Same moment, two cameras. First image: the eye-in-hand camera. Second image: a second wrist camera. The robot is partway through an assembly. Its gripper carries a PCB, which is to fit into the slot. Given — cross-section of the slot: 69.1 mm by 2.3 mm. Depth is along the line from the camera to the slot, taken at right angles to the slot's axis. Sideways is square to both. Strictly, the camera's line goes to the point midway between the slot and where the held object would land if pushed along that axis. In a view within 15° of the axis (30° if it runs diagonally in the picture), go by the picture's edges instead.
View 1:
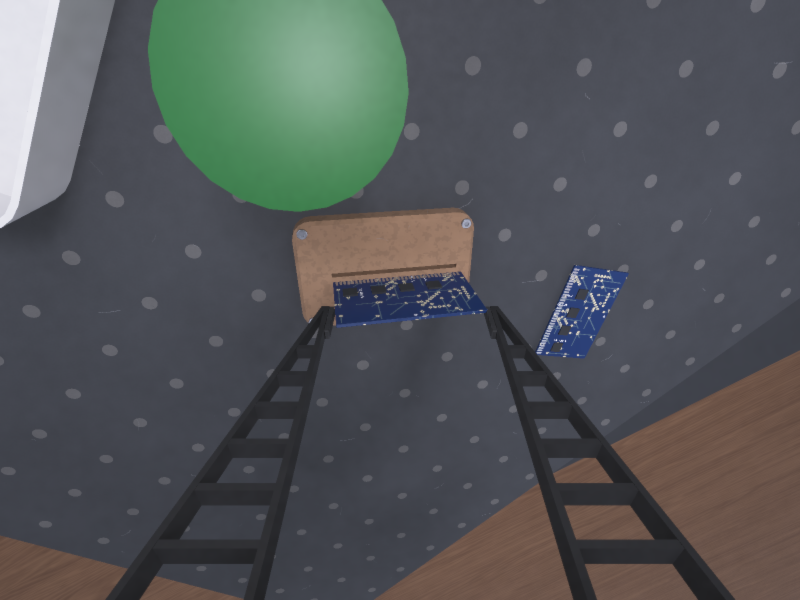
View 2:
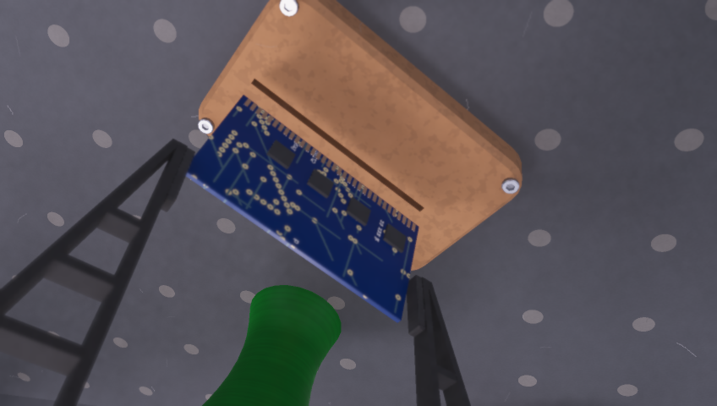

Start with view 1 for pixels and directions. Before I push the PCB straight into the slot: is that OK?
Yes. It's lined up and straight, so push it straight in.

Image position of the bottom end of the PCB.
(398, 277)

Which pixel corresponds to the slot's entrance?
(395, 270)

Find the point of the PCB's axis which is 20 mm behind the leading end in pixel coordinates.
(405, 296)

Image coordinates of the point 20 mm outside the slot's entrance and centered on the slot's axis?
(401, 287)

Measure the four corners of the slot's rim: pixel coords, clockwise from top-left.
(332, 273), (455, 263), (454, 267), (333, 277)

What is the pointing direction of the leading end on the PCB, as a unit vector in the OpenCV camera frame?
[-0.17, -0.49, 0.85]

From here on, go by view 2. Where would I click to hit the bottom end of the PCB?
(333, 164)

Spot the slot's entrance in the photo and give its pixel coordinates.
(341, 148)

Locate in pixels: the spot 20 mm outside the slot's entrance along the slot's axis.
(326, 183)

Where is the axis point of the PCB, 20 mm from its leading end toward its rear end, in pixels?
(317, 203)

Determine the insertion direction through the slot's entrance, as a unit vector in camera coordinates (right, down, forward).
[0.20, -0.59, 0.78]

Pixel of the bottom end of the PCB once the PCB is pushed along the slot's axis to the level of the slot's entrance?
(340, 148)

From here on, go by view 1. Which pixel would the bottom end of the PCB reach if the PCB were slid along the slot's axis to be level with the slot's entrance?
(395, 270)

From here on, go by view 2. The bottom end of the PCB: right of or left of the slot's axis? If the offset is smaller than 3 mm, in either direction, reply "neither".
neither
